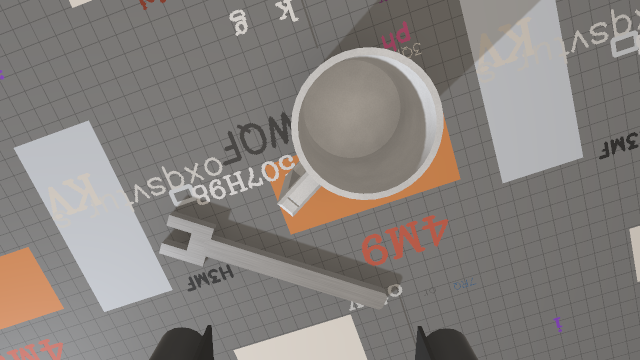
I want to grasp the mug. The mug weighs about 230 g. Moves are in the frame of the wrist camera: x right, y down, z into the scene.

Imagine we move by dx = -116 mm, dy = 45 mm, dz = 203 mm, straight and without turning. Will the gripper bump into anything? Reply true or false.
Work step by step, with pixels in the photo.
Path of the gripper's tip: (314, 356) to (166, 299)
Height above the table: 212 mm to 27 mm
Nothing is in the way.
Answer: false
